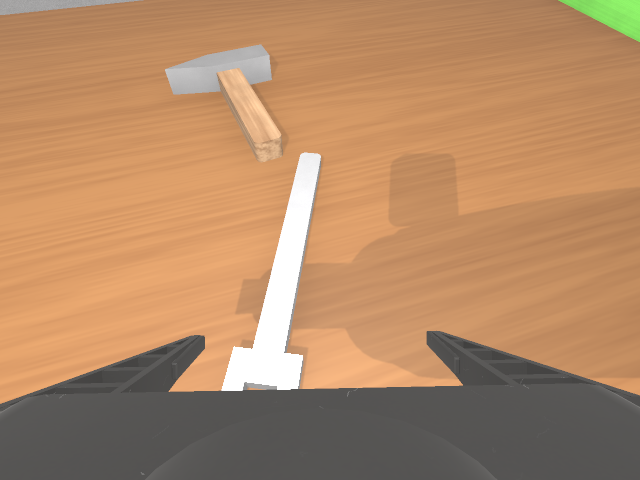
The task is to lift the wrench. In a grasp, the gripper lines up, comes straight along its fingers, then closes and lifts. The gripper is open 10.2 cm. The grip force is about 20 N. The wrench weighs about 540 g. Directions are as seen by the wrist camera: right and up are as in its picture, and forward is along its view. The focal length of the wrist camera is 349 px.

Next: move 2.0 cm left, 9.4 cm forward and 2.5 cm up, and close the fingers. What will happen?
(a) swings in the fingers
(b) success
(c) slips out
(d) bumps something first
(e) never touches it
e
